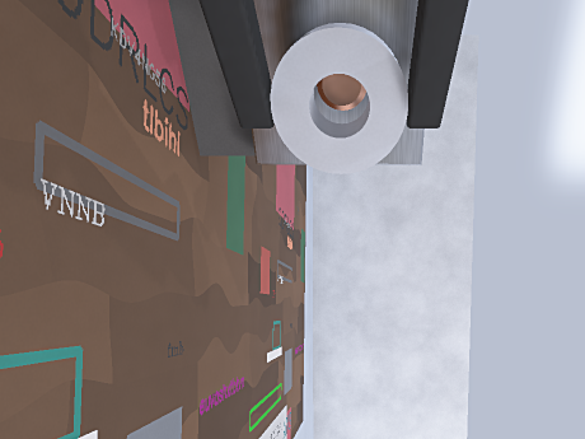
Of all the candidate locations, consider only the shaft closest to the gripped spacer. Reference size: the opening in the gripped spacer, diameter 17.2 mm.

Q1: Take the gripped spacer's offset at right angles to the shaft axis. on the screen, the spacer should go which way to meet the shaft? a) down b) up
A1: b
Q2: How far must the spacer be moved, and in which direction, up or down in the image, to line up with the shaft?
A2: 2 mm up
